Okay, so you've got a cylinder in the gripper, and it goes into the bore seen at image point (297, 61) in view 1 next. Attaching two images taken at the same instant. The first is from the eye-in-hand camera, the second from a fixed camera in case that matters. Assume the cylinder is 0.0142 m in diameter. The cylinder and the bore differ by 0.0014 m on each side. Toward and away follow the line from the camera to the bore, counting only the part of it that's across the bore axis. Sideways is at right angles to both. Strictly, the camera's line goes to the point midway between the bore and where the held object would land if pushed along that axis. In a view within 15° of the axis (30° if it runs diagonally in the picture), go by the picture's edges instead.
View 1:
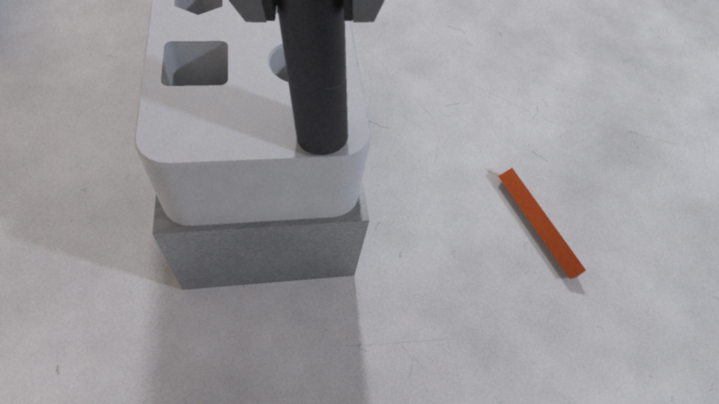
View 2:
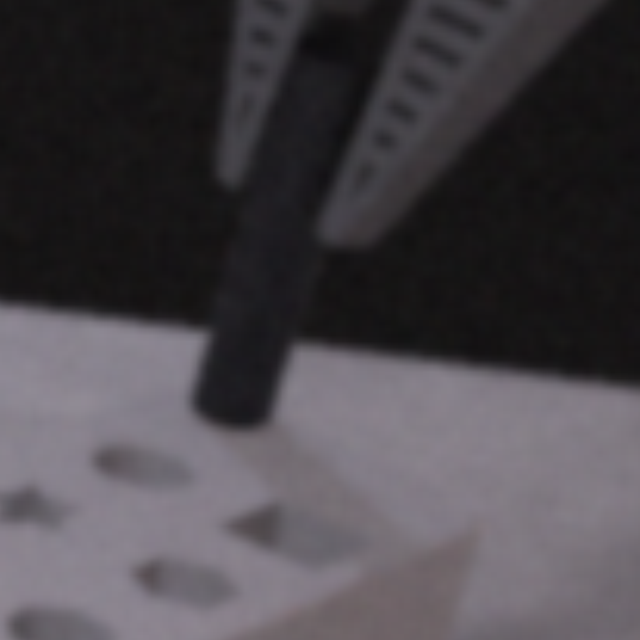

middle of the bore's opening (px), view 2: (145, 464)
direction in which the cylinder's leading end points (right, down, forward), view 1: [0.00, 0.59, 0.81]
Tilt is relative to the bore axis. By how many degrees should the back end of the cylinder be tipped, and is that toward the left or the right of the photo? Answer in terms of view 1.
6°, toward the right.
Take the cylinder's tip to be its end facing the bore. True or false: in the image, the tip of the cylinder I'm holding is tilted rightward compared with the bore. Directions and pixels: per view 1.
True
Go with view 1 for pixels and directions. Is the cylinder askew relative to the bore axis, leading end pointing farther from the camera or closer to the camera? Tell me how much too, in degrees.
5° closer
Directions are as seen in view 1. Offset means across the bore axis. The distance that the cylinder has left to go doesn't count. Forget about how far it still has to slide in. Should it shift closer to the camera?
No
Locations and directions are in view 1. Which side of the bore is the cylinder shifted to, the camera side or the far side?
The camera side, 29.5 mm.
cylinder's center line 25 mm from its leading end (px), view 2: (267, 286)
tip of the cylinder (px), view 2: (230, 408)
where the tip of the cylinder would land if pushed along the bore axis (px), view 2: (228, 414)
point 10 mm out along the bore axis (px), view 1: (297, 35)
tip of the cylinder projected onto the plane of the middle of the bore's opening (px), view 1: (322, 138)
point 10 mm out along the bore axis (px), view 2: (157, 411)
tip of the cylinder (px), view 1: (322, 136)
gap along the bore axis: 1.2 mm
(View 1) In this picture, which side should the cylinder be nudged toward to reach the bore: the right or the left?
It should be nudged toward the left.
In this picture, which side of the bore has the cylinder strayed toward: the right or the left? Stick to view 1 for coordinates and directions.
It has strayed toward the right.
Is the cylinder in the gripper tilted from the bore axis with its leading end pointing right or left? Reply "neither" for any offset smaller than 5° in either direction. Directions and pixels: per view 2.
neither
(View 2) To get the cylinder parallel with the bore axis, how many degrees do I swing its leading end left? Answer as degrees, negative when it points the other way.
-2
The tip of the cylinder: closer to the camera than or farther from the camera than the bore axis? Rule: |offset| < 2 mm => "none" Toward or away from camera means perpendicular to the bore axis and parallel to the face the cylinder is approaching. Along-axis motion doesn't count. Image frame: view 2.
farther
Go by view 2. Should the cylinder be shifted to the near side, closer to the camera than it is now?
Yes
